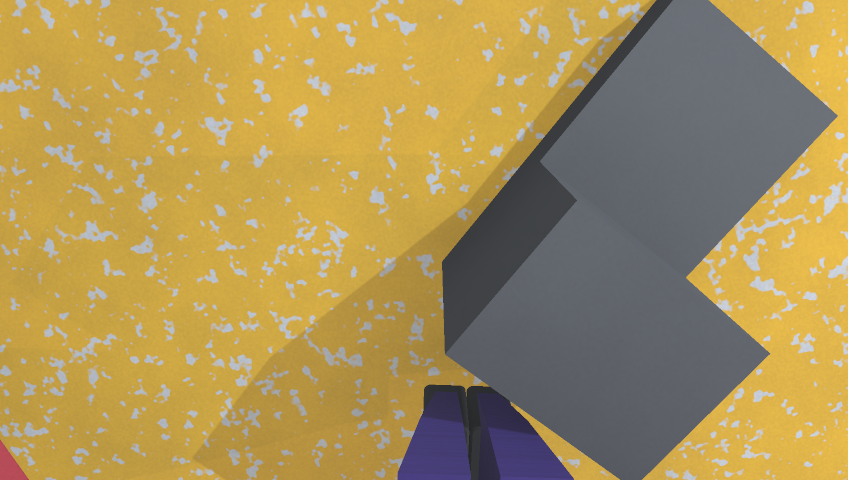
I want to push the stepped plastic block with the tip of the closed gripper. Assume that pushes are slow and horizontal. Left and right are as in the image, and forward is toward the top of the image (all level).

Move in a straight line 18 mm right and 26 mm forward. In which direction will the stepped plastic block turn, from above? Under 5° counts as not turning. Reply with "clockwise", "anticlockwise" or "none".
none
